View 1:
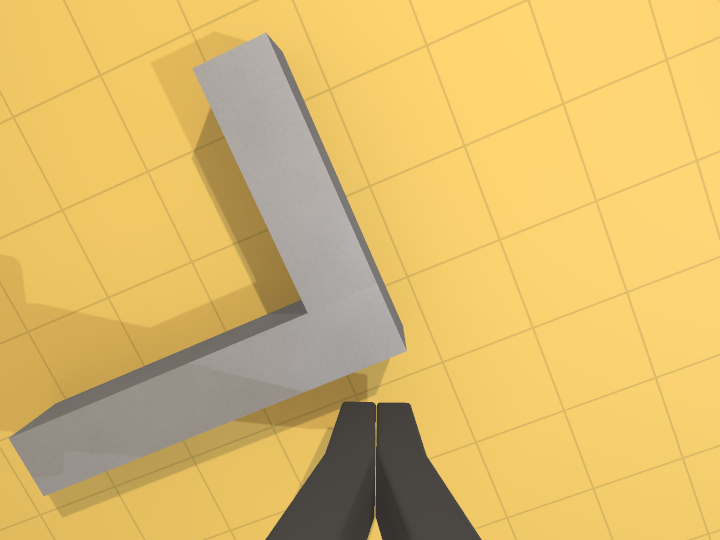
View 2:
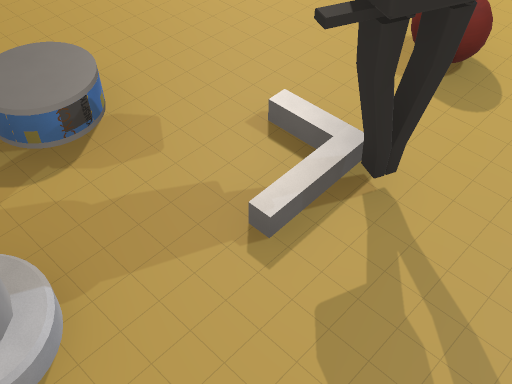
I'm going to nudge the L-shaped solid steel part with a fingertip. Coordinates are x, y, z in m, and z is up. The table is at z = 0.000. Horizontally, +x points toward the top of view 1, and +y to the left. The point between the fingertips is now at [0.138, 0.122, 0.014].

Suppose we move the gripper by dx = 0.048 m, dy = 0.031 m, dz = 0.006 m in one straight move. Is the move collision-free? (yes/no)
no

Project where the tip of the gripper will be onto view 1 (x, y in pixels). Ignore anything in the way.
[244, 252]

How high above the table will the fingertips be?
0.020 m

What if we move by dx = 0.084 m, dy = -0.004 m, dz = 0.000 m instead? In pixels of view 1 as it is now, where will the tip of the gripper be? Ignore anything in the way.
[394, 89]
